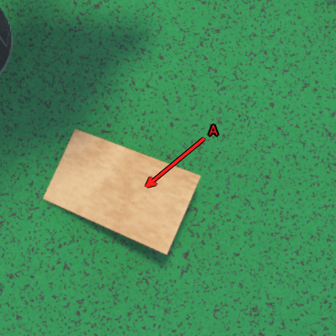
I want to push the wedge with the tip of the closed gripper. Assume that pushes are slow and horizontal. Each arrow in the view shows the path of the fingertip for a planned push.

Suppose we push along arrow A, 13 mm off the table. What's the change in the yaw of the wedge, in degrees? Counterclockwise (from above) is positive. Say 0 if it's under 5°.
0
